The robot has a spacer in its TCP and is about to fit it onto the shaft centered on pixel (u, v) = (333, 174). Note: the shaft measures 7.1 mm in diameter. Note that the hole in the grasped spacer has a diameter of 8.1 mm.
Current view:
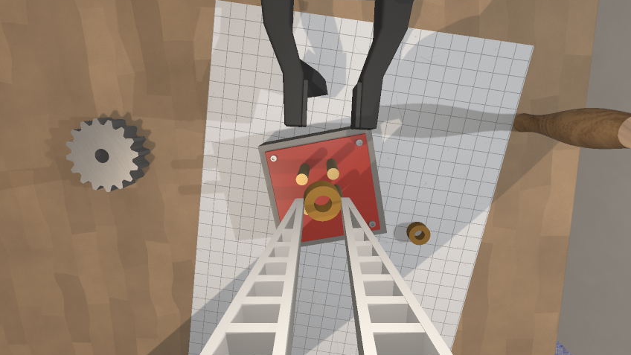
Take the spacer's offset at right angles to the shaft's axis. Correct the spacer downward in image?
No
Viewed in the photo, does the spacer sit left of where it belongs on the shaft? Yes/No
Yes
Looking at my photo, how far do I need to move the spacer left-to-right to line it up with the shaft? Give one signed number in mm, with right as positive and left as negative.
+7 mm
